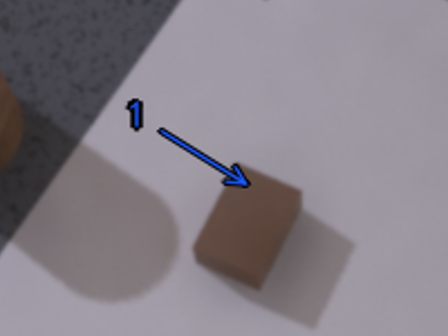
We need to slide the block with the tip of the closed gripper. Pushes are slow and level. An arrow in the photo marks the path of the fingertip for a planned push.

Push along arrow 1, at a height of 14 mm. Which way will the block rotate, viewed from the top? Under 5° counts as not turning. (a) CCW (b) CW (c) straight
b
